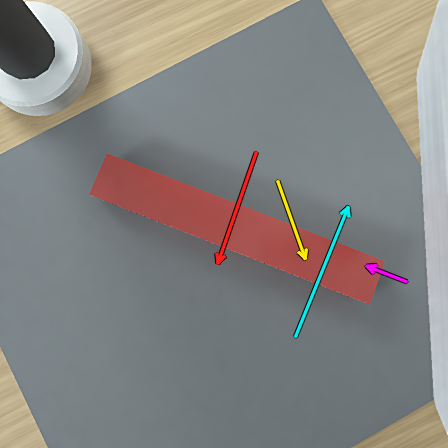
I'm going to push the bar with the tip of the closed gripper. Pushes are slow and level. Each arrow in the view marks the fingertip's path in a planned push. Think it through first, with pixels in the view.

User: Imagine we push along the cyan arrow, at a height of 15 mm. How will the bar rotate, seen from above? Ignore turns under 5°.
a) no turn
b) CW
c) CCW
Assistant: Center of mass: [235, 228]
Path: [295, 336] to [348, 207]
Looking along the push, its line passes 75 mm right of the center of mass.
Pushing on the right turns it counterclockwise.
Answer: c
